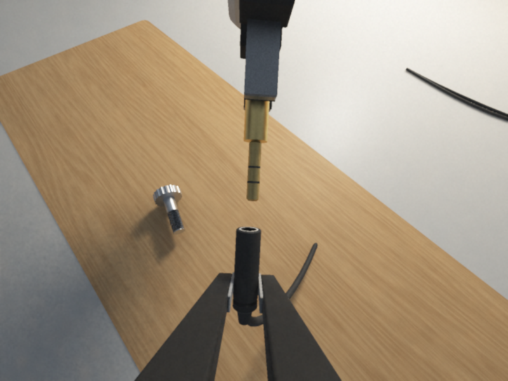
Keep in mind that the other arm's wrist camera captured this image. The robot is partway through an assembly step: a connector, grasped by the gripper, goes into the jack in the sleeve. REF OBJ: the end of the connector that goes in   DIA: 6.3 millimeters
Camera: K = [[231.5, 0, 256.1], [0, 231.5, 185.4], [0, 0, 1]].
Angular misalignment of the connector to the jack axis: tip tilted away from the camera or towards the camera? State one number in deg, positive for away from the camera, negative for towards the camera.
-1
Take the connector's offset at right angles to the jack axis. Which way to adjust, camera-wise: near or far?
Near.
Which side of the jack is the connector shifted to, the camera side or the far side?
The far side, 14.3 mm.
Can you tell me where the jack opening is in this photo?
(248, 229)
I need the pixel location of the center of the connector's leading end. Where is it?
(252, 200)
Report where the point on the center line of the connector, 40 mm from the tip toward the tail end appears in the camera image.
(256, 121)
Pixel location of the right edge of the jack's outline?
(256, 229)
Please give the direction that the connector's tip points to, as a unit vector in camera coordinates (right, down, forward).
[-0.05, 1.00, 0.03]
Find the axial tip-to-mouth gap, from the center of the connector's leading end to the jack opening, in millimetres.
11.3 mm
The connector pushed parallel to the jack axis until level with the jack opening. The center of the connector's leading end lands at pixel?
(251, 222)
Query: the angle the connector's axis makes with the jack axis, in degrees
1°
